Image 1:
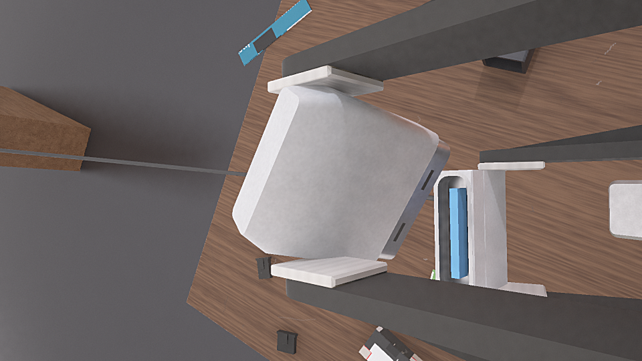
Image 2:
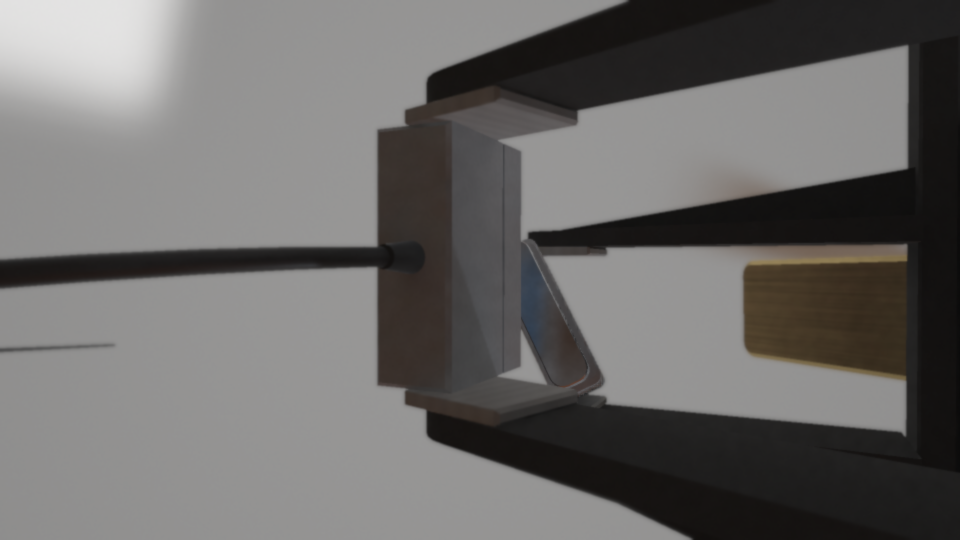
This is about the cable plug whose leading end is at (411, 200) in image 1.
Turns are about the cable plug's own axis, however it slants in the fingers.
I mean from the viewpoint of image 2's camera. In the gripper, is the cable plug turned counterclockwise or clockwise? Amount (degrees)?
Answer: Counterclockwise, 27.5°
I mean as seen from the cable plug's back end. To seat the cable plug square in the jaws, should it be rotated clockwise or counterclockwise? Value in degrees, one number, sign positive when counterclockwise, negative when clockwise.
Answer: 27.5
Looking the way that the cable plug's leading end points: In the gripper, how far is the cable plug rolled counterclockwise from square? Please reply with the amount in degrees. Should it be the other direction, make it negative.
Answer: -27.5
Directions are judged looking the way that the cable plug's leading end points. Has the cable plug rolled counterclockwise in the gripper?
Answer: No
